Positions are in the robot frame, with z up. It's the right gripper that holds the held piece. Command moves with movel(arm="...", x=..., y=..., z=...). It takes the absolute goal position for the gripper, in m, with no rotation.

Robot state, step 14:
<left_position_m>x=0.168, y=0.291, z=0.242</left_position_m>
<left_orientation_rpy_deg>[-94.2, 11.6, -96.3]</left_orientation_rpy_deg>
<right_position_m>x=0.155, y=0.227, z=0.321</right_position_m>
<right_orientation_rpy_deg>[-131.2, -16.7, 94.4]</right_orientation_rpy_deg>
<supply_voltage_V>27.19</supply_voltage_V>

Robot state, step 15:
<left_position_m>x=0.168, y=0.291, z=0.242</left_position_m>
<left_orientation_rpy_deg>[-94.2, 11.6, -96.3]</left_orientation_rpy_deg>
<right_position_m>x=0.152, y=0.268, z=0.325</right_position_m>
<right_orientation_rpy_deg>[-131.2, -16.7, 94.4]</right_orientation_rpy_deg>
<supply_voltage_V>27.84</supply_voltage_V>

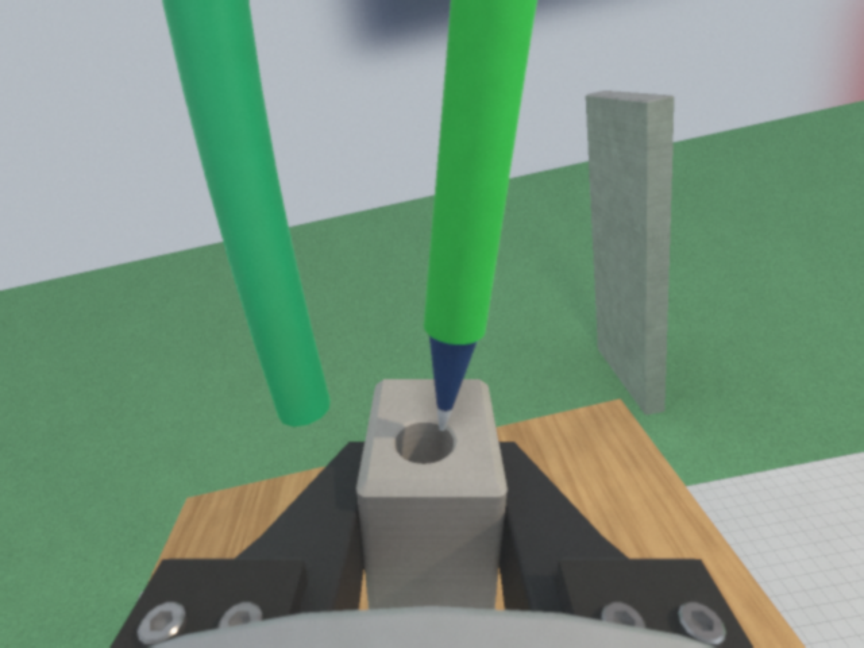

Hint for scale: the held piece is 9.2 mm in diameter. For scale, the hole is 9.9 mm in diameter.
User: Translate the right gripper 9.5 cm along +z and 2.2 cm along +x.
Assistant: movel(arm="right", x=0.174, y=0.268, z=0.420)
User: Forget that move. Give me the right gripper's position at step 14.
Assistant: x=0.155, y=0.227, z=0.321
